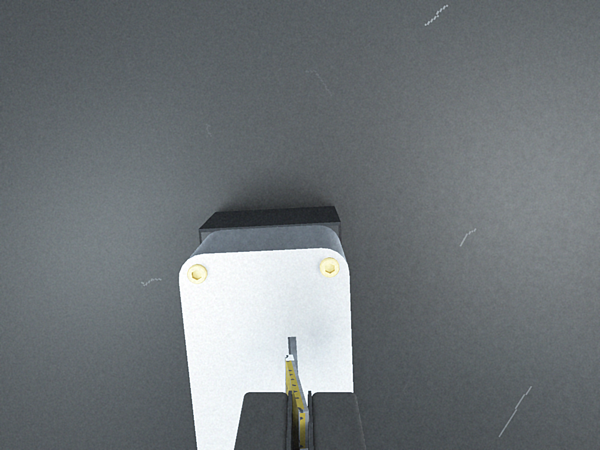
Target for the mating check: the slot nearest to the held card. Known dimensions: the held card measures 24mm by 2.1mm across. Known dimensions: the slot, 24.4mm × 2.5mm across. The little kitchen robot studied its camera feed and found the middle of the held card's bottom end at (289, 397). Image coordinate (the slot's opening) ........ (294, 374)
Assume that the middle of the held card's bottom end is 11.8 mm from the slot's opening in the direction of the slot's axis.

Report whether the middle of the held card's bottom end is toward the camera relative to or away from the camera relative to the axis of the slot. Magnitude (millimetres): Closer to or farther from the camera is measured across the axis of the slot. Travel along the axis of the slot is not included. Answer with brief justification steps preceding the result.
Leading end at (289, 397), slot at (294, 374)
Gap along the axis ≈ 11.8 mm
Pushed straight in, it lands at (290, 375)
Its miss has a component of 0.4 px away from the camera
Scale that way ≈ 3.09 px/mm
Offset = 0.4 / 3.09 = 0.1 mm
Answer: away, 0.1 mm
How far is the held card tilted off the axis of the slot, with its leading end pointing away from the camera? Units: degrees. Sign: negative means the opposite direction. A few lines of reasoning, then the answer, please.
If it were straight, the held card would be seen about 32° from end-on
It's seen about 26° from end-on
Its tail end leans 32 - 26 = 6° toward the camera, so its leading end points away from the camera
Answer: 6
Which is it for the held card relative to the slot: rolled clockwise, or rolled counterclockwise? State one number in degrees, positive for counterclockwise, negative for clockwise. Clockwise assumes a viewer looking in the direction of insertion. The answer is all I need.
-3
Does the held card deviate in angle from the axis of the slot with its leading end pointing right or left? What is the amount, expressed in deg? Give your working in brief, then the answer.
Leading end at (289, 397)
20 mm back along its center line: (297, 436)
If it were straight, that would be at (286, 445)
The difference has a component of 10.3 px right
At about 4.32 px/mm, that's 10.3 / 4.32 = 2.4 mm
Its tail end leans asin(2.4 / 20) = 7° that way, so its leading end points left
Answer: left, 7°
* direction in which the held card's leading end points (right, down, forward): [-0.12, -0.10, 0.99]
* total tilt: 9°
